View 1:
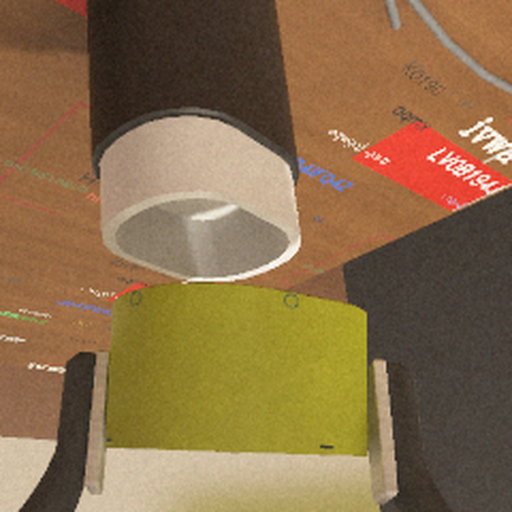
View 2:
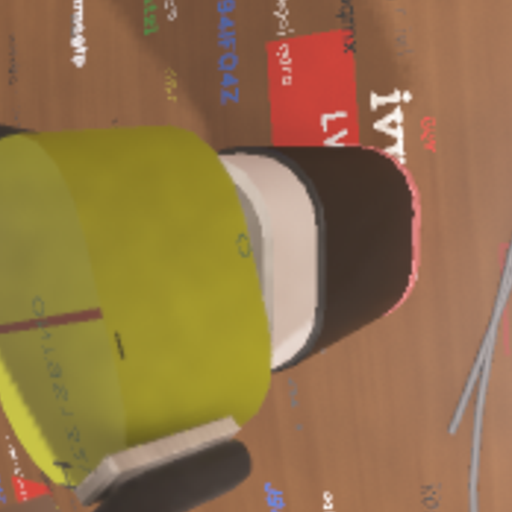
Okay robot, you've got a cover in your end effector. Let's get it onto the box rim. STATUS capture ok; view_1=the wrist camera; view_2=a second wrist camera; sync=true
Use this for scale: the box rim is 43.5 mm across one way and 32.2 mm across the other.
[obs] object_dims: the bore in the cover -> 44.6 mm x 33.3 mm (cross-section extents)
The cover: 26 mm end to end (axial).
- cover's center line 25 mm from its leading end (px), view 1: [238, 447]
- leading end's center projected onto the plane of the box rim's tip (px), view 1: [232, 221]
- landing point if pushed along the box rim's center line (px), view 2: [242, 264]

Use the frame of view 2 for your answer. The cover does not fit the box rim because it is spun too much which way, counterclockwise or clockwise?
counterclockwise

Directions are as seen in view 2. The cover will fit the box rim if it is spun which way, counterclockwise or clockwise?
clockwise
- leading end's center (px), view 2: [175, 282]
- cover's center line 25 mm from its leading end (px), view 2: [36, 319]

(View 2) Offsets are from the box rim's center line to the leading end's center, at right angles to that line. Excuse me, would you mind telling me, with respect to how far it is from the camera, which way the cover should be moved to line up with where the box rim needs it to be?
Farther from the camera

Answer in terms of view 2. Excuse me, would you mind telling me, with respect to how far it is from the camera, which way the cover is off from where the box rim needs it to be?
Too near the camera
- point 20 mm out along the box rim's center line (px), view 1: [212, 334]
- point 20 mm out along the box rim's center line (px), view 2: [125, 294]
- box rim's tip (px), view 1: [204, 243]

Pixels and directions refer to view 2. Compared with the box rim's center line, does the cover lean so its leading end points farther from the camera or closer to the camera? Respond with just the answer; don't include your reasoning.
closer
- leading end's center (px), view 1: [241, 311]

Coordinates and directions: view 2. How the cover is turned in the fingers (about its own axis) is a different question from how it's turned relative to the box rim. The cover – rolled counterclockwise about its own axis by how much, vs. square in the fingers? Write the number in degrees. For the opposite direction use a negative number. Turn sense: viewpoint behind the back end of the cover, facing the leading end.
-32
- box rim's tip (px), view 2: [198, 274]

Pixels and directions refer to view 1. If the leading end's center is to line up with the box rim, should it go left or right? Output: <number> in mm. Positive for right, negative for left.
-6

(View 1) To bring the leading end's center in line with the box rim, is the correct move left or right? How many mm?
left, 6 mm
